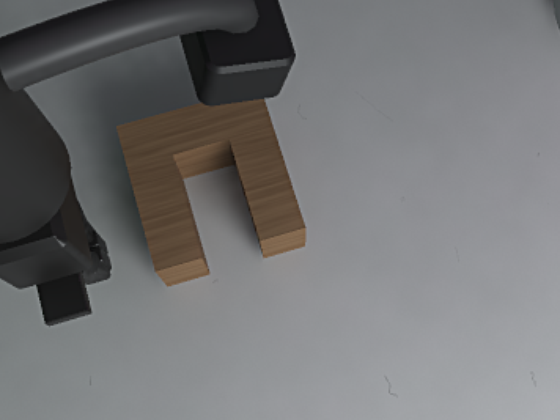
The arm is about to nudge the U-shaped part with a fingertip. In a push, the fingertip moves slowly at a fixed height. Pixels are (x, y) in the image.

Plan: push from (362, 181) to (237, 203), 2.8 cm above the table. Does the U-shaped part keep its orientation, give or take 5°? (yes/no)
no
